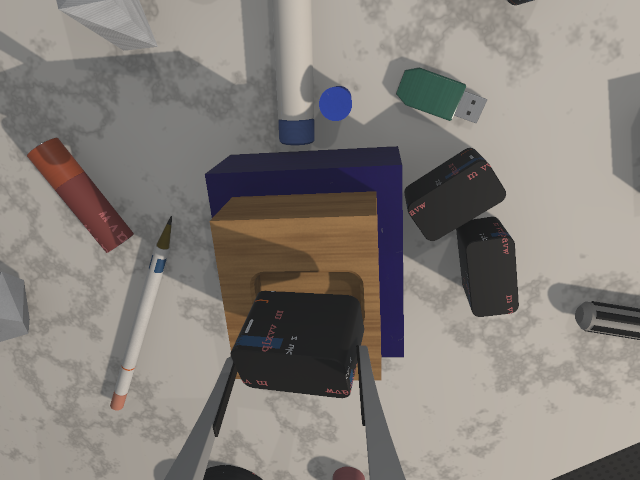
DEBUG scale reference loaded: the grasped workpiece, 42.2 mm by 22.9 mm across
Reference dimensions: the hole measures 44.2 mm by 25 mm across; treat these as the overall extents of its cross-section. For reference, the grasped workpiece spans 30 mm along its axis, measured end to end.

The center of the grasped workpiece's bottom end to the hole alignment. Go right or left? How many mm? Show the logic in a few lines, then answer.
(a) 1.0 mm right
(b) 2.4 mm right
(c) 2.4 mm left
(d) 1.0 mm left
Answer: Leading end at (310, 312), hole at (307, 301)
Gap along the axis ≈ 7.8 mm
Pushed straight in, it lands at (313, 302)
Its miss has a component of 5.9 px right
Scale that way ≈ 2.41 px/mm
Offset = 5.9 / 2.41 = 2.4 mm
=> c
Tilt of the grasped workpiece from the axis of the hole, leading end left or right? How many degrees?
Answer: 4° right
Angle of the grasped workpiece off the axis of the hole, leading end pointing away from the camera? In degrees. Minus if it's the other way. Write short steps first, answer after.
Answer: If it were straight, the grasped workpiece would be seen about 31° from end-on
It's seen about 51° from end-on
Its back end leans 51 - 31 = 20° away from the camera, so its leading end points towards the camera
=> -20
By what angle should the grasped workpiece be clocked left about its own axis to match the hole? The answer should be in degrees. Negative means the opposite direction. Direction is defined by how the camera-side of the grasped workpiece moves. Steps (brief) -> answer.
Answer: Across its leading end, its midline runs from (263, 309) to (361, 315)
Matched to the hole, that would run from (262, 307) to (361, 317)
So it's rolled about 3° left
=> -3
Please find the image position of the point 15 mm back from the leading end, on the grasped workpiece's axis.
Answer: (300, 341)
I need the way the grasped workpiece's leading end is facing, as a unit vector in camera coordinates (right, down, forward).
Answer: [0.24, -0.63, 0.74]
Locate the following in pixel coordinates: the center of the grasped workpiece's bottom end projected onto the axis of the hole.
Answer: (304, 310)
